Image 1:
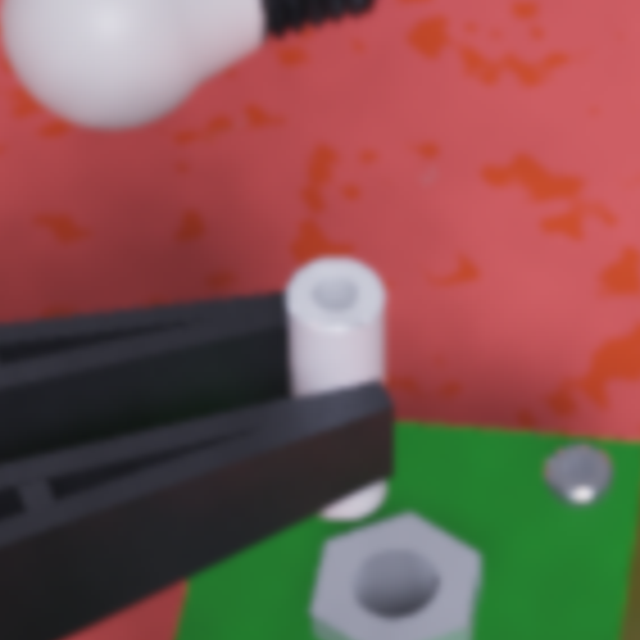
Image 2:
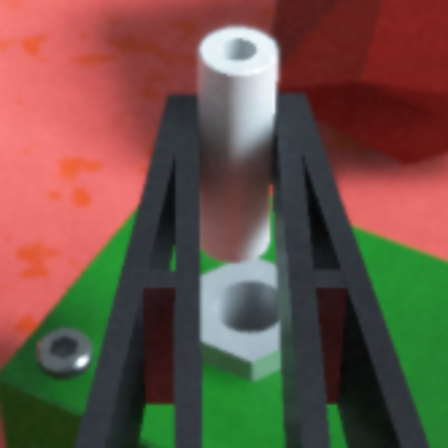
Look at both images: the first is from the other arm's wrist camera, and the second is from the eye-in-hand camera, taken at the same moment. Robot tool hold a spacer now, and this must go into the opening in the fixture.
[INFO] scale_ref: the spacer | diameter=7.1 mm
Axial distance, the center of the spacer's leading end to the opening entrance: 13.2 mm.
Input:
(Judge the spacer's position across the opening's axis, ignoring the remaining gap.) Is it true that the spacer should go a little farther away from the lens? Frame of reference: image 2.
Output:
Yes

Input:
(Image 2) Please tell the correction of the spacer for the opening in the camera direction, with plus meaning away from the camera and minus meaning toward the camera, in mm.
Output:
+2.9 mm

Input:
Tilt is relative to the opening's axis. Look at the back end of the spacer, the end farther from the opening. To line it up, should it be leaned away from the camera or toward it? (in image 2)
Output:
Toward it

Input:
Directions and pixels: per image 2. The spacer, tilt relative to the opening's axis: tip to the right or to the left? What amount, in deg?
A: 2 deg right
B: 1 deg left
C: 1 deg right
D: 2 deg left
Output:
D

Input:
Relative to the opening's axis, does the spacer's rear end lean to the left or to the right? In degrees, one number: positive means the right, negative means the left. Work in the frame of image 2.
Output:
2
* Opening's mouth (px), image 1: (395, 583)
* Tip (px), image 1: (342, 483)
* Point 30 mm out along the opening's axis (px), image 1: (364, 345)
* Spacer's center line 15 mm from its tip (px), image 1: (337, 362)
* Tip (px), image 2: (233, 238)
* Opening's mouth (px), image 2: (250, 306)
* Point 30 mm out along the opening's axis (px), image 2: (244, 88)
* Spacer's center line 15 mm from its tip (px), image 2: (236, 118)
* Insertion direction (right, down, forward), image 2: [0.04, 0.73, 0.68]
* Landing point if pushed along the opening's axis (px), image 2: (236, 328)
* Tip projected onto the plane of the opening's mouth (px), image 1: (356, 582)
